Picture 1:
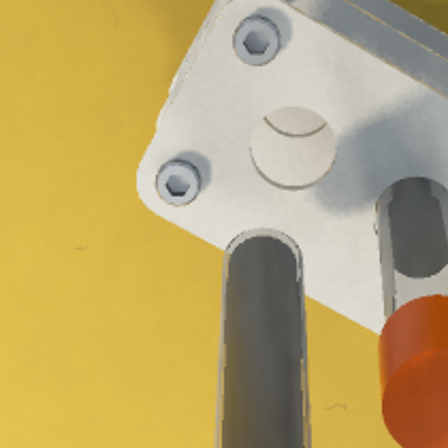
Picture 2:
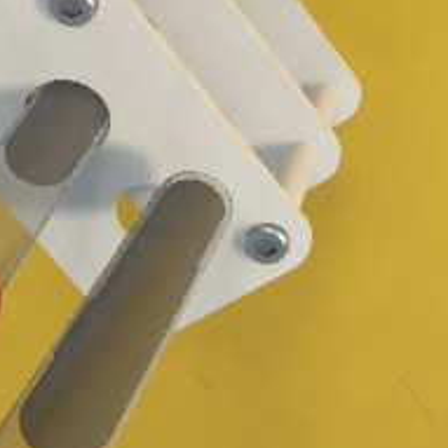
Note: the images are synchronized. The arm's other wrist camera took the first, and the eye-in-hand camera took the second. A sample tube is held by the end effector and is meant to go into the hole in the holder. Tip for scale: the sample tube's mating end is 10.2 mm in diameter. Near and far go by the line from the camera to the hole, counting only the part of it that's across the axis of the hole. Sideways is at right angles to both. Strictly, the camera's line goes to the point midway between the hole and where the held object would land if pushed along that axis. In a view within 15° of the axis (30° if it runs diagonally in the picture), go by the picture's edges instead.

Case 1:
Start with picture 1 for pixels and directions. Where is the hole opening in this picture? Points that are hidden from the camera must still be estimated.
(293, 149)

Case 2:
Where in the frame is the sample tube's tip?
(262, 259)

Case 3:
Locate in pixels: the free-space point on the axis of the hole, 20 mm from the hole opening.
(289, 197)

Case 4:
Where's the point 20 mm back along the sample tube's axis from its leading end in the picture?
(263, 344)

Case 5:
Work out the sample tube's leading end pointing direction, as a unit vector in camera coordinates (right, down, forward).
[-0.01, -0.58, 0.82]

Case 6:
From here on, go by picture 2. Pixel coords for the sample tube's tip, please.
(194, 205)

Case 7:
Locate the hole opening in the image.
(153, 219)

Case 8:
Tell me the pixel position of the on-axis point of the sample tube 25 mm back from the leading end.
(145, 286)

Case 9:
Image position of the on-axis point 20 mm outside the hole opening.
(110, 301)

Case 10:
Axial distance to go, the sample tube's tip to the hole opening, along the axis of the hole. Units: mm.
10 mm

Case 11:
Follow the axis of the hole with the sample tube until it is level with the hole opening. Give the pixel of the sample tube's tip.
(212, 167)

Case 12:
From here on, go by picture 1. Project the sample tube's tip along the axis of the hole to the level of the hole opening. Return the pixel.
(266, 232)

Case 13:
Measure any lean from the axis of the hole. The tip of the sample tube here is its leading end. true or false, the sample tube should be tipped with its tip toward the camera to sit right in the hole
false

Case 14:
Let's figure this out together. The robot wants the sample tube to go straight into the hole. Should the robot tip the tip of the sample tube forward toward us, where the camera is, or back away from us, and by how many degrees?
Back away from us, 8 degrees.

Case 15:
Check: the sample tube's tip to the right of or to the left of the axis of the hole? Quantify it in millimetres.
2 mm left

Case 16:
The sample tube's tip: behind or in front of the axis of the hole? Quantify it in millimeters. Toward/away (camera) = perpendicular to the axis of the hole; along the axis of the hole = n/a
12 mm behind

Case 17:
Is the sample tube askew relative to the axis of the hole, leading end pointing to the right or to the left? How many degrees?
3 degrees left

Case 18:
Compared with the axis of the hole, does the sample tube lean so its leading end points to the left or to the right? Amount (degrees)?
3 degrees left
